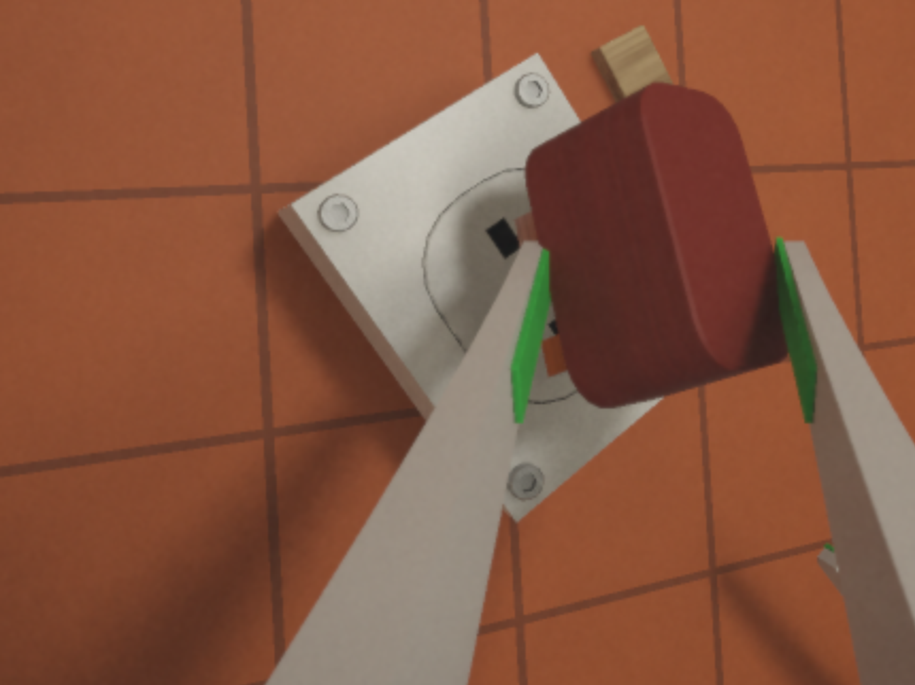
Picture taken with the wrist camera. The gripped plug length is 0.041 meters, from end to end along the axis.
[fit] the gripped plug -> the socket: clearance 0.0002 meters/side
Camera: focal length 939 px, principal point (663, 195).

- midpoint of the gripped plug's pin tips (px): (537, 297)
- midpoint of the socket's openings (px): (535, 285)
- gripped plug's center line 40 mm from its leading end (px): (715, 222)
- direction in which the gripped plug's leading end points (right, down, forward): [-0.75, 0.34, 0.57]
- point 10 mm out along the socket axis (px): (552, 287)
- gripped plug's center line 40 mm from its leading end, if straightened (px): (629, 311)
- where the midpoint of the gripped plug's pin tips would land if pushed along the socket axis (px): (511, 293)

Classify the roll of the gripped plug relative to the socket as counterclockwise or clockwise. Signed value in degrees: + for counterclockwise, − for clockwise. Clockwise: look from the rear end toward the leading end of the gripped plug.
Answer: -30

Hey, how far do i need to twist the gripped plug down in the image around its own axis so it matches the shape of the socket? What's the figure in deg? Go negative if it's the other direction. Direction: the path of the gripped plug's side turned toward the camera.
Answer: 30

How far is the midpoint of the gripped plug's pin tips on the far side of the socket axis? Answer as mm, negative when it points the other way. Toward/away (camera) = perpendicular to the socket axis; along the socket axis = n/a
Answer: -5

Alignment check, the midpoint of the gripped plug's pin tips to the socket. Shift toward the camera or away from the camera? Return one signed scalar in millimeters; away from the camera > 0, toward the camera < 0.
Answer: 5

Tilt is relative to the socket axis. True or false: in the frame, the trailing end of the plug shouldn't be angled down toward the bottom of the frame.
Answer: False

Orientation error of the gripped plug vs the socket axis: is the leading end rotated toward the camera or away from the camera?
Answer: toward
